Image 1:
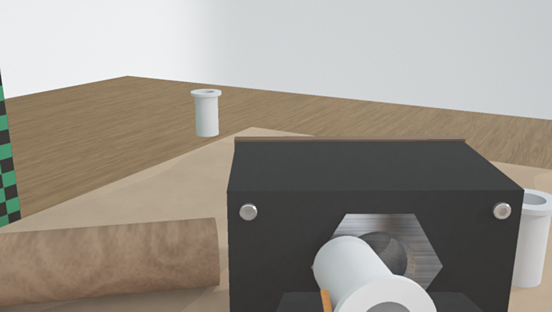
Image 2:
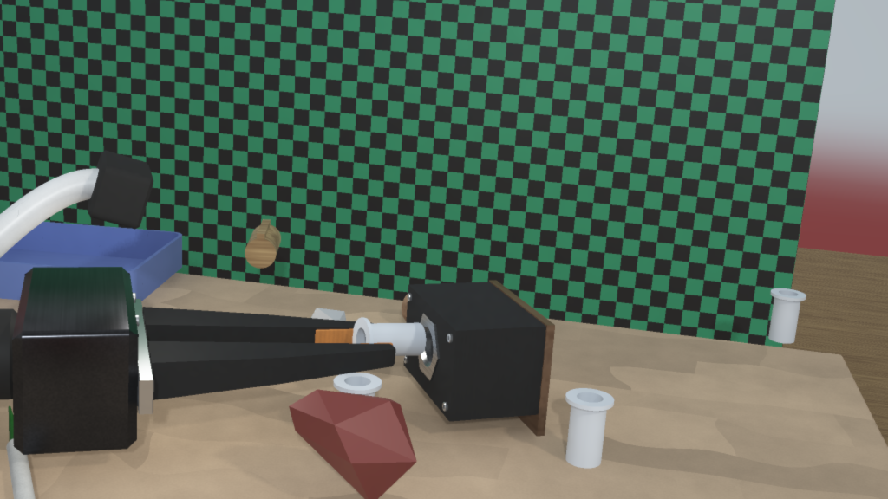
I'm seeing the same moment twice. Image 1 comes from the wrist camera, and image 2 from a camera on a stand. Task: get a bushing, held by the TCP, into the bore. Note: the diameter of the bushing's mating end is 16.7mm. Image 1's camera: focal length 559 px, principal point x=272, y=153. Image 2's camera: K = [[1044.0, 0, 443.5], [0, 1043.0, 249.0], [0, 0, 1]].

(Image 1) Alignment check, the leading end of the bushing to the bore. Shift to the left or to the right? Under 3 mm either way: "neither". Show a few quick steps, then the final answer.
Tip at x=344, y=266, bore at x=377, y=266
Gap along the axis ≈ 1.4 mm
Pushed straight in, it lands at x=343, y=263
Its miss has a component of 30.5 px to the left
Scale that way ≈ 3.8 px/mm
Offset = 30.5 / 3.8 = 8.0 mm
Final answer: Right
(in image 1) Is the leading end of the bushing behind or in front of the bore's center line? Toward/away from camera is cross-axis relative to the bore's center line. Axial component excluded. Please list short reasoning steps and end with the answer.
Image 1: tip at x=344, y=266, bore at x=377, y=266
Image 2: tip at x=418, y=339, bore at x=426, y=346
Let g be the gap along the axis, d the offset away from image 1's camera, and s the offset to the right in image 1
s ≈ -8.0 mm
In image 1 it looks -3.0 mm out along the axis: 0.5 g + 0.86 d + 0.04 s = -3.0
In image 2 it looks 3.8 mm out along the axis: 0.95 g + 0.01 d - 0.31 s = 3.8
Solving: g = 1.4 mm, d = -3.9 mm
Final answer: In front
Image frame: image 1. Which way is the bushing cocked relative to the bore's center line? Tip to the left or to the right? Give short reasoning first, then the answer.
Tip at x=344, y=266
20 mm back along its center line: x=367, y=301
If it were straight, that would be at x=356, y=308
The difference has a component of 13.2 px to the right
At about 4.42 px/mm, that's 13.2 / 4.42 = 3.0 mm
Its tail end leans asin(3.0 / 20) = 9° that way, so its tip points to the left
Final answer: Left
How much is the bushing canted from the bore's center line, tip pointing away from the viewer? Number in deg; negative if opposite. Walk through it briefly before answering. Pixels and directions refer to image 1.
If it were straight, the bushing would be seen about 29° from end-on
It's seen about 28° from end-on
Its tail end leans 29 - 28 = 1° toward the viewer, so its tip points away from the viewer
Final answer: 1
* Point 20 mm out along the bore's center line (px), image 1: x=393, y=308
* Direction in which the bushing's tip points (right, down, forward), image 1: [-0.14, -0.21, 0.97]
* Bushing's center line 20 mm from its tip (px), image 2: x=383, y=339
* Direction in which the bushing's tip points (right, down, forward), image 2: [0.89, 0.02, 0.46]
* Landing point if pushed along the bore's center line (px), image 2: x=421, y=338
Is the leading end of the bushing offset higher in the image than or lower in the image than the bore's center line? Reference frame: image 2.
Higher
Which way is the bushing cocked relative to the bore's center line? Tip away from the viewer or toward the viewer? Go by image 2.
Away
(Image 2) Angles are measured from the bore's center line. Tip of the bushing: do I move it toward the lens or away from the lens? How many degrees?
Toward the lens, 9°
